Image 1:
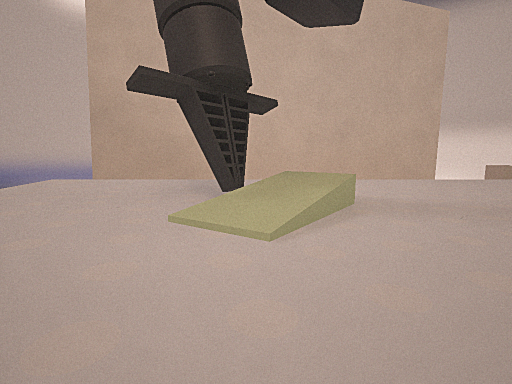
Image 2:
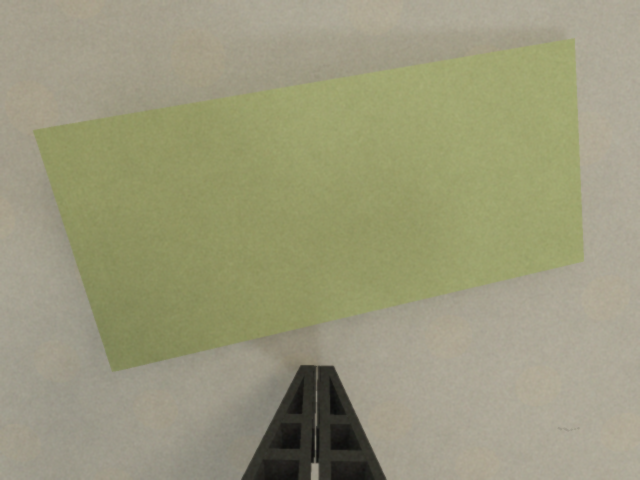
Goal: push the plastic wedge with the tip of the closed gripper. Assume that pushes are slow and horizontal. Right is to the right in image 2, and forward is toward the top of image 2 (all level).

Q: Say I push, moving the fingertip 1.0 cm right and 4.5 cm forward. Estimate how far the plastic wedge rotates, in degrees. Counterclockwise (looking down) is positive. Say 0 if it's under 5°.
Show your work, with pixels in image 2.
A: The push goes from [316, 383] to [358, 215].
In image 2, it goes mostly up.
The center of mass is at [283, 212].
The push's line passes right of the center of mass.
Pushing up, right of the center of mass, turns it counterclockwise.
Answer: 28
